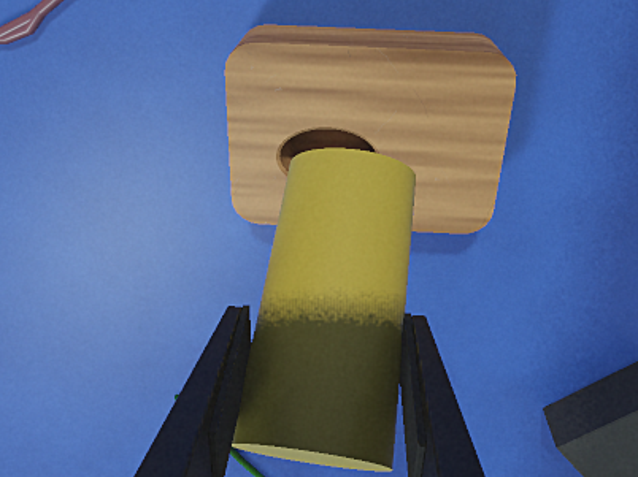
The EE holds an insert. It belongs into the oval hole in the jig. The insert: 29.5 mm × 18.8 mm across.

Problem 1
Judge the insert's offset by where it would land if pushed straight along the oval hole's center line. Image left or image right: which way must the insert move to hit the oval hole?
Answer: Image left
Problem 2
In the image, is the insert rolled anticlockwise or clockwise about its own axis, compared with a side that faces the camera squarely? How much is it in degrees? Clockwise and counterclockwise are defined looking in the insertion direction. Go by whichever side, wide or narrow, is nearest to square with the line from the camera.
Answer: anticlockwise, 4 degrees
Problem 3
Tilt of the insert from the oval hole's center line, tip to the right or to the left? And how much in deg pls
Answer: right, 4 degrees
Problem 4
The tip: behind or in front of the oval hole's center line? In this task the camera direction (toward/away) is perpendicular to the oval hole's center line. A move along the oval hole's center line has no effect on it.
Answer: in front
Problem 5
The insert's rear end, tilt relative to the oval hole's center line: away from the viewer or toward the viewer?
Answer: away
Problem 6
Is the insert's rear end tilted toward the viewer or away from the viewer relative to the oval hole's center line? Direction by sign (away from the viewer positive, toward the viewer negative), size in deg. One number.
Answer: 32
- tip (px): (352, 172)
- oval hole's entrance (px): (328, 159)
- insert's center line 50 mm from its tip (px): (320, 392)
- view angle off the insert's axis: 58 degrees
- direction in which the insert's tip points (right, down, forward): [0.14, -0.85, 0.51]
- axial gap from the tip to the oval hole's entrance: 40.4 mm
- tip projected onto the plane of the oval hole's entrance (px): (354, 112)
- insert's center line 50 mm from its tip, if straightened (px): (348, 309)
